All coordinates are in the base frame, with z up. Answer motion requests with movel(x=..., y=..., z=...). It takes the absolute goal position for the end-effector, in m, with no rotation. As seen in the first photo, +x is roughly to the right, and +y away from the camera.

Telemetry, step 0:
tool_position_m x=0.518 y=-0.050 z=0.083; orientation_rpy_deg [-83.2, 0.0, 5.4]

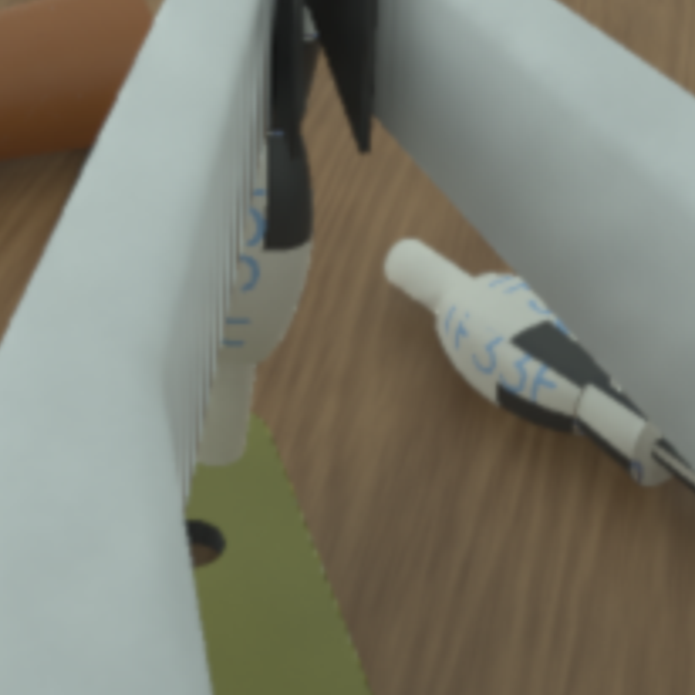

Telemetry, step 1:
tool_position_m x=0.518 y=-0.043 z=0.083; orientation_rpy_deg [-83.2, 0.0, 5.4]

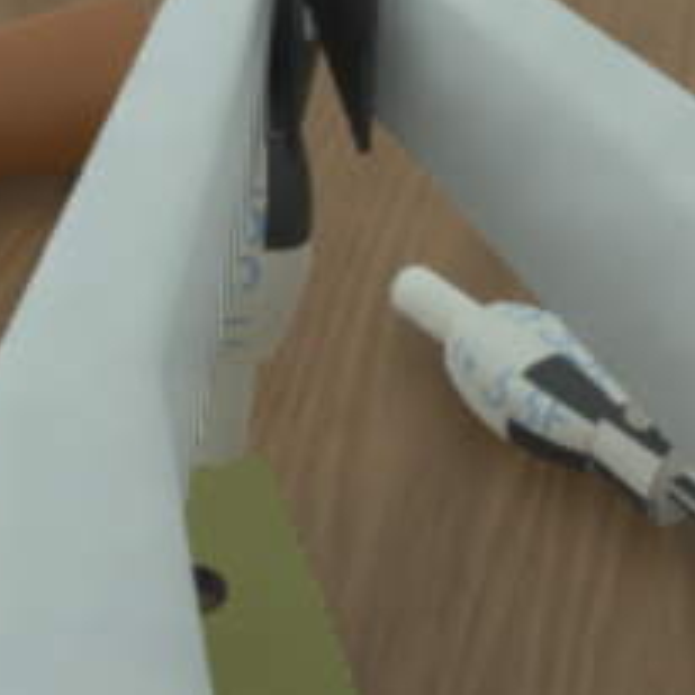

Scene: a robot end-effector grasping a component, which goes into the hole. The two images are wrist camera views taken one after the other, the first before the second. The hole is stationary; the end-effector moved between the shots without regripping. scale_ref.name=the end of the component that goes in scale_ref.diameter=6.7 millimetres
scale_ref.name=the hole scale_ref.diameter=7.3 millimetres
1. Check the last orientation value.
[-83.2, 0.0, 5.4]

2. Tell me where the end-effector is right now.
x=0.518 y=-0.043 z=0.083

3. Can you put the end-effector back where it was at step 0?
movel(x=0.518, y=-0.050, z=0.083)

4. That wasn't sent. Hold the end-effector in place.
movel(x=0.518, y=-0.043, z=0.083)
